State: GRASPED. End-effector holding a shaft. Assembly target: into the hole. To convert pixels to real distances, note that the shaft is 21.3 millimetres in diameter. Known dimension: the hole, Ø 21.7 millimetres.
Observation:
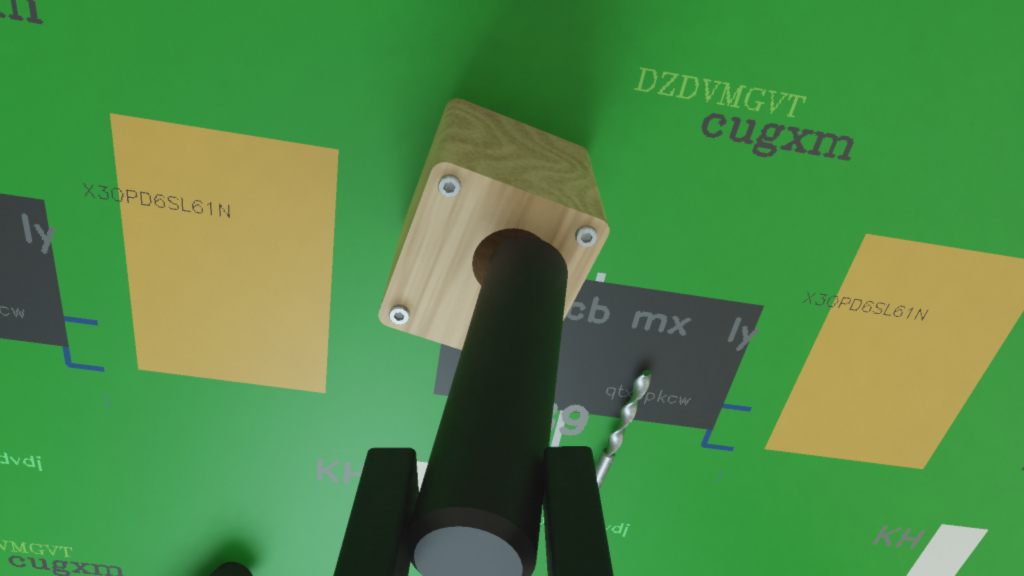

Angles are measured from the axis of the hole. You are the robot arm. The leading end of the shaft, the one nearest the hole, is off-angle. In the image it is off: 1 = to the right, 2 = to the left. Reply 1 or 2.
1
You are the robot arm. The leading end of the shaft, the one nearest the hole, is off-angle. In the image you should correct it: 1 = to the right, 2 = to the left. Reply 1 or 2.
2
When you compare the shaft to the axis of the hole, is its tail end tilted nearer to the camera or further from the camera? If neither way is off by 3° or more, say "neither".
neither
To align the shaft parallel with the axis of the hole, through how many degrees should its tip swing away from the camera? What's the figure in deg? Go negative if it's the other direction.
+0.5
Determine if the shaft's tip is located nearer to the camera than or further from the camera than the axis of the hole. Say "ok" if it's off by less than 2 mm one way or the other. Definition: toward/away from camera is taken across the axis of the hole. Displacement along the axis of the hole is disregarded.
ok
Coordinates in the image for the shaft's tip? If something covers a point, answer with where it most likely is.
(528, 269)
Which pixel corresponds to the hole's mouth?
(512, 264)
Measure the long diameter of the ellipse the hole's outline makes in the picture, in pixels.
80
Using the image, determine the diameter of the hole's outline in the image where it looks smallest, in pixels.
70
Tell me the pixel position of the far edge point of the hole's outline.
(513, 298)
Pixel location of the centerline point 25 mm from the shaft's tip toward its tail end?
(517, 321)
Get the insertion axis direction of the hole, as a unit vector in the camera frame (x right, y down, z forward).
[-0.01, -0.51, 0.86]
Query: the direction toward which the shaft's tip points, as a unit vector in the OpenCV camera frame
[0.12, -0.52, 0.84]
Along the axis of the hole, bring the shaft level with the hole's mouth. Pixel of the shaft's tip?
(528, 264)
